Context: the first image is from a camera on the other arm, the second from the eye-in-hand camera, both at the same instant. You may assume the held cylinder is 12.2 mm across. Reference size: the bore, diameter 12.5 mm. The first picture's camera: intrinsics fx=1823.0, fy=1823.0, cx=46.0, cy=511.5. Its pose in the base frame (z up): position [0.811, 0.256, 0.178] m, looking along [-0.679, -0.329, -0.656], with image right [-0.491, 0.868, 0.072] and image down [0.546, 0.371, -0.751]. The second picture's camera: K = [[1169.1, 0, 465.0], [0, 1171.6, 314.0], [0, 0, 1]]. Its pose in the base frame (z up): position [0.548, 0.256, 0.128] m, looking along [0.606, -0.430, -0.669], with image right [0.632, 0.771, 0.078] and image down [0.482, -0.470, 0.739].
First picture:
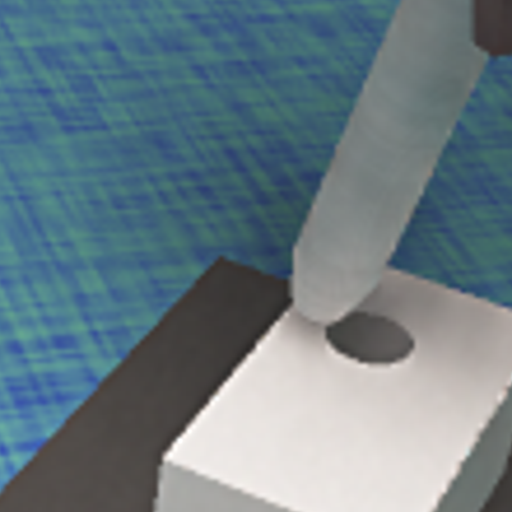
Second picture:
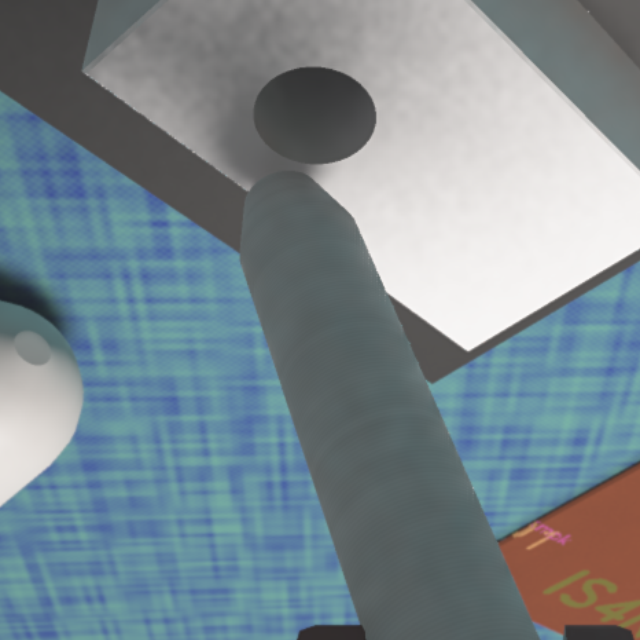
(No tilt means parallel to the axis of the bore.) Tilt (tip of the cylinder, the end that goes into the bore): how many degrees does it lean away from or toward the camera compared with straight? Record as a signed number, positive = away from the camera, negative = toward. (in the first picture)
12°
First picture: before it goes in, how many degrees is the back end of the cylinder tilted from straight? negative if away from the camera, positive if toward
+12°
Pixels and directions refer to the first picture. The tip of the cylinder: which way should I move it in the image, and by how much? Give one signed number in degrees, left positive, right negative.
-10°
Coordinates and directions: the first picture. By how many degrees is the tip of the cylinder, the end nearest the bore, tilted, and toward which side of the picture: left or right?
10° to the left
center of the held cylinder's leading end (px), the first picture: [319, 300]
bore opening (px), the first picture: [369, 338]
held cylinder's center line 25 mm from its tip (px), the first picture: [378, 173]
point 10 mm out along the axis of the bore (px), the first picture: [383, 278]
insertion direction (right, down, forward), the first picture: [-0.07, 0.75, 0.66]
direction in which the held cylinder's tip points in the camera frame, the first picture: [-0.18, 0.56, 0.81]
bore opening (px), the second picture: [315, 117]
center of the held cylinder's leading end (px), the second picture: [282, 201]
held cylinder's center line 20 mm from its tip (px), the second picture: [334, 336]
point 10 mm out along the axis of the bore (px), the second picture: [314, 182]
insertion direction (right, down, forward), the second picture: [-0.08, -0.74, 0.67]
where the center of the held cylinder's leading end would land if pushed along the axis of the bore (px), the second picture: [283, 170]
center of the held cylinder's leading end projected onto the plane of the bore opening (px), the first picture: [313, 329]
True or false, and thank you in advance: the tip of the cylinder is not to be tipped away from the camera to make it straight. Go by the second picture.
True
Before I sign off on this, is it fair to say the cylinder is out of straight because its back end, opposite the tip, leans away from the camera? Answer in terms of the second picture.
No
